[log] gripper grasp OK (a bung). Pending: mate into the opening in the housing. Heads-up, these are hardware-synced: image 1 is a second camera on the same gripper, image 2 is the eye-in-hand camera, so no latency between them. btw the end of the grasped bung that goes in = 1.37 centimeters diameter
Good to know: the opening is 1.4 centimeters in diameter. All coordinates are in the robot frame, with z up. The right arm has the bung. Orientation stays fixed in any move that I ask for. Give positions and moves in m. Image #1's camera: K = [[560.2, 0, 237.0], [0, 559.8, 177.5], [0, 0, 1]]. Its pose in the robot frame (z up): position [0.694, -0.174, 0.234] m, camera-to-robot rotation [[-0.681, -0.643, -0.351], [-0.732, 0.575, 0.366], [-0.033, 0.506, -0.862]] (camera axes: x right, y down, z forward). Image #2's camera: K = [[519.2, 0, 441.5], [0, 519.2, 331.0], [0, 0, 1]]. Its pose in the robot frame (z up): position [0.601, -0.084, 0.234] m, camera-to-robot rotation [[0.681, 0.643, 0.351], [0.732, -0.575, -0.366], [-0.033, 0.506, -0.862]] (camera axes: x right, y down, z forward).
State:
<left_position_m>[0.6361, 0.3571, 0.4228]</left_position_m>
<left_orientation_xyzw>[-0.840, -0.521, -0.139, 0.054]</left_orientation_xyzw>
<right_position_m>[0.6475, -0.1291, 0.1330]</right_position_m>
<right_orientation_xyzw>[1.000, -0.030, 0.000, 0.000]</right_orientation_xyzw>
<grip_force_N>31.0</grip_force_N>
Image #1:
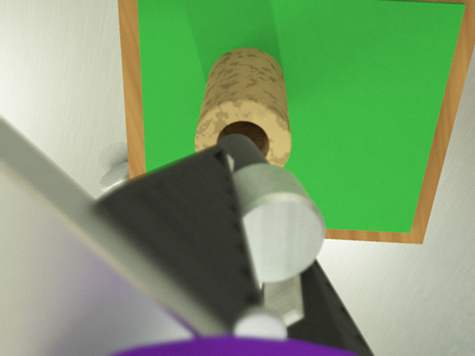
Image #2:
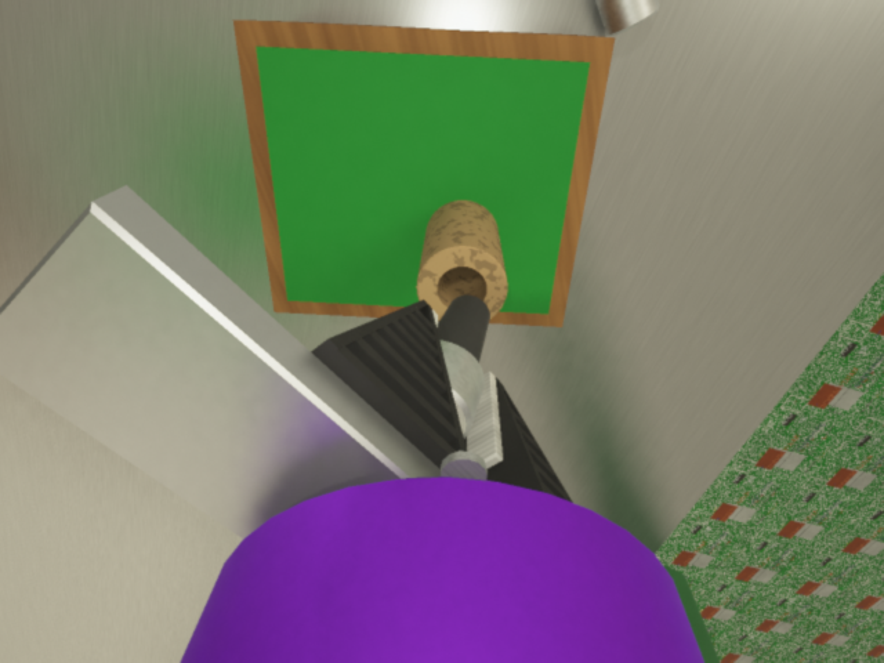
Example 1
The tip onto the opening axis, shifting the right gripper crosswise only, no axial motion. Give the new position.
[0.6446, -0.1290, 0.1330]
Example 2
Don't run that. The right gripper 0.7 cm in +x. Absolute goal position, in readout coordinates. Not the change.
[0.6545, -0.1291, 0.1330]
